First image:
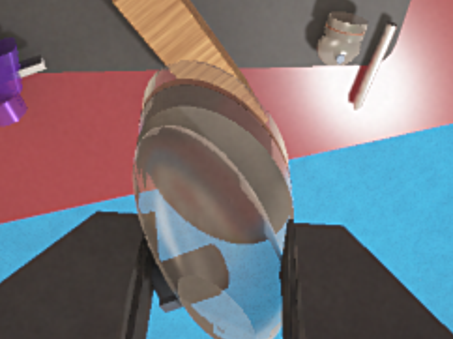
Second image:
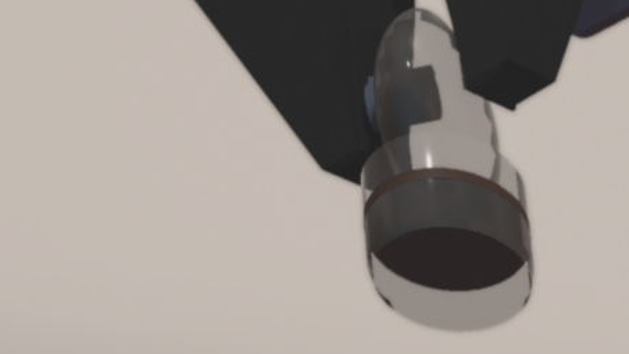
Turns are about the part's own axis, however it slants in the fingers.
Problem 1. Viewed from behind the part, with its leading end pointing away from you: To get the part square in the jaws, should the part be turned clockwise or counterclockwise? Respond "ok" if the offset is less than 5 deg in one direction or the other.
Clockwise

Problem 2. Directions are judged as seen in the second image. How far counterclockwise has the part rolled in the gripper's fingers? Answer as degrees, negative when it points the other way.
-29

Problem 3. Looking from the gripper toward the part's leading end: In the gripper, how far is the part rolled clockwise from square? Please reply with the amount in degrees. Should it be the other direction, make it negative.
-29

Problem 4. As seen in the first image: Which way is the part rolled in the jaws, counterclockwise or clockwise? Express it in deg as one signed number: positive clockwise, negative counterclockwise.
-29
